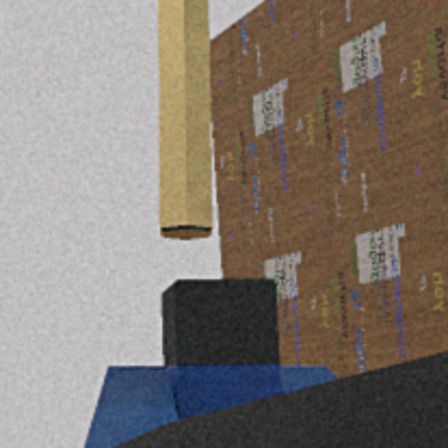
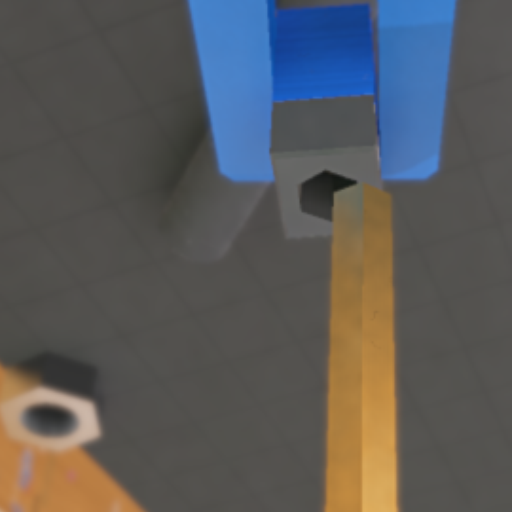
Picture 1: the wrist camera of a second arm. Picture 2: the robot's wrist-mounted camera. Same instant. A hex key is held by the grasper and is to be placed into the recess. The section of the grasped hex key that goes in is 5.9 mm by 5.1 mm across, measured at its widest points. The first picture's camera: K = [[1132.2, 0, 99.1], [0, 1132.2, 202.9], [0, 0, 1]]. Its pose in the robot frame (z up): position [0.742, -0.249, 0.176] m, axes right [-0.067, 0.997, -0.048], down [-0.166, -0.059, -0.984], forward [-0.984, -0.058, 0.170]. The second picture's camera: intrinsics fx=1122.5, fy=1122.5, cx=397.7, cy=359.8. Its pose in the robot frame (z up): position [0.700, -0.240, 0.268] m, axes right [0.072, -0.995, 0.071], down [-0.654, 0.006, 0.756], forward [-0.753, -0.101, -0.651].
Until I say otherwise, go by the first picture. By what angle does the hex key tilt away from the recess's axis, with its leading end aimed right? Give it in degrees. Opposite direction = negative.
-1
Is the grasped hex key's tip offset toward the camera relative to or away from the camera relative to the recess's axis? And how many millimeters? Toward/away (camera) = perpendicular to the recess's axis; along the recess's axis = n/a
toward, 3.4 mm
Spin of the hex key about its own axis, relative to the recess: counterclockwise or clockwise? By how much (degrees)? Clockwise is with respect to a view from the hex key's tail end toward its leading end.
clockwise, 6°
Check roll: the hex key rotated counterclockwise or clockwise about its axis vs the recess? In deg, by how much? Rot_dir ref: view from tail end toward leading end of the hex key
clockwise, 6°
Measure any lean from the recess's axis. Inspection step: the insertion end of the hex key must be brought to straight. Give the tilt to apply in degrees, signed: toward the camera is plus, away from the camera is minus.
-4°
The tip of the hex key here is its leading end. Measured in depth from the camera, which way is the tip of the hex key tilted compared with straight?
Toward the camera
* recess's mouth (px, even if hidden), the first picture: [216, 283]
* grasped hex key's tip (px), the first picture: [186, 234]
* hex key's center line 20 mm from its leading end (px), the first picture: [183, 42]
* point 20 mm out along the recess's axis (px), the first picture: [208, 89]
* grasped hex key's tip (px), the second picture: [362, 202]
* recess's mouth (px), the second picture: [329, 196]
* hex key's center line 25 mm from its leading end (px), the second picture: [361, 438]
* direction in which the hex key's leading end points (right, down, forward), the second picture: [-0.02, -0.81, 0.59]
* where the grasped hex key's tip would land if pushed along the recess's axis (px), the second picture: [361, 170]
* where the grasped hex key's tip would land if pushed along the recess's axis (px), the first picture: [187, 281]
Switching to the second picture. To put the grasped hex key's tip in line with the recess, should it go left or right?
left
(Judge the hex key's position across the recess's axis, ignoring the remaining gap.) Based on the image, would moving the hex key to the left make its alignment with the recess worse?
No
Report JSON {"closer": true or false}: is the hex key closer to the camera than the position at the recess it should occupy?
{"closer": true}
